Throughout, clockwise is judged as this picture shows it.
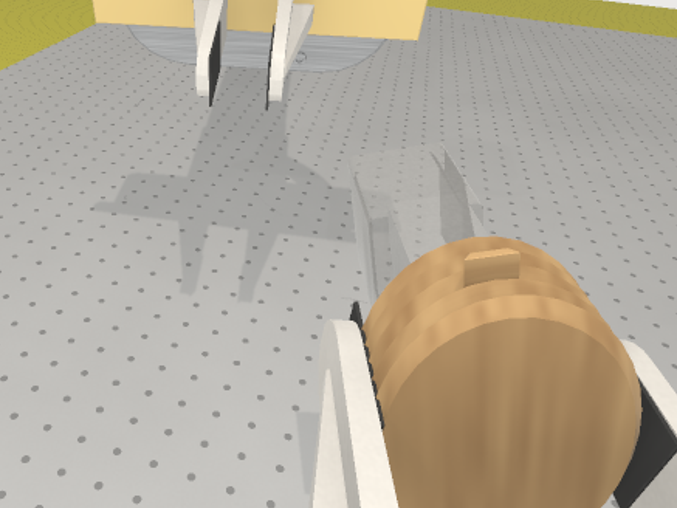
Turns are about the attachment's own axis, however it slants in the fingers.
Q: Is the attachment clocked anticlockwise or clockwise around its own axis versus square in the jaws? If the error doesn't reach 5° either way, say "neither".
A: anticlockwise
